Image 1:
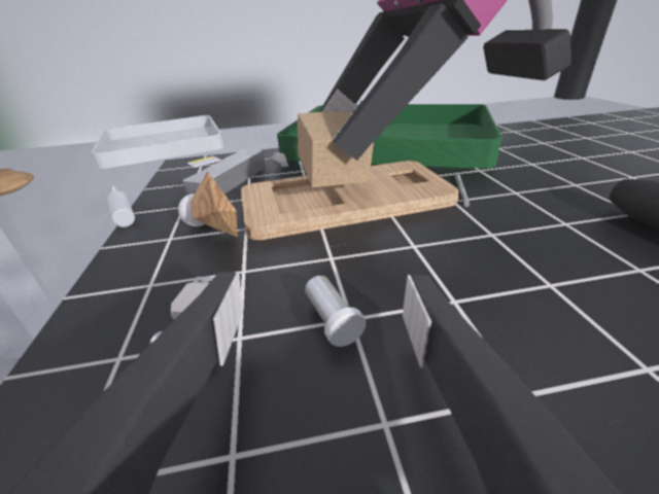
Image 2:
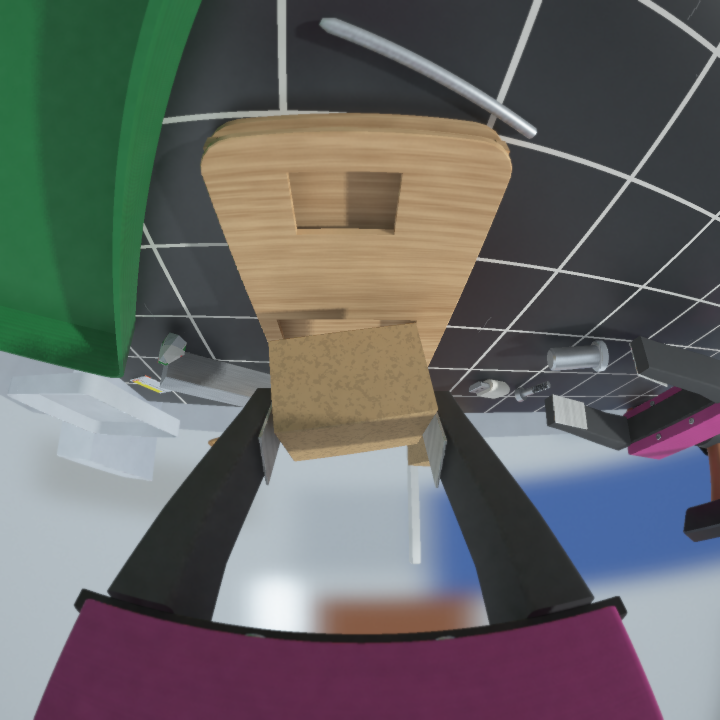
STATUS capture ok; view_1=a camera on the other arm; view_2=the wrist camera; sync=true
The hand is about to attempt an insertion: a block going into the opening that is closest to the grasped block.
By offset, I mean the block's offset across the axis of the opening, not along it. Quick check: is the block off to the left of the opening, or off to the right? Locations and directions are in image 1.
It's off to the right.

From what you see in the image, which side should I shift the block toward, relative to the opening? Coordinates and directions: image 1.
The left

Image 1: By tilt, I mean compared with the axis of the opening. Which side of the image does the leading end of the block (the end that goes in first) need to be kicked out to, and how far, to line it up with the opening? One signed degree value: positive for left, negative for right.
-5°

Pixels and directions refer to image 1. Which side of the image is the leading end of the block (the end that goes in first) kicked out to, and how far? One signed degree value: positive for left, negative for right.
5°

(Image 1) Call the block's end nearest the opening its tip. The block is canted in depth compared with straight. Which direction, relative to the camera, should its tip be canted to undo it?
Toward the camera

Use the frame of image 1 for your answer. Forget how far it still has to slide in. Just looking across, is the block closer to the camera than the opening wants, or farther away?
farther away

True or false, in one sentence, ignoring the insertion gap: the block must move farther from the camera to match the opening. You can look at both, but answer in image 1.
False, it must not move farther from the camera.
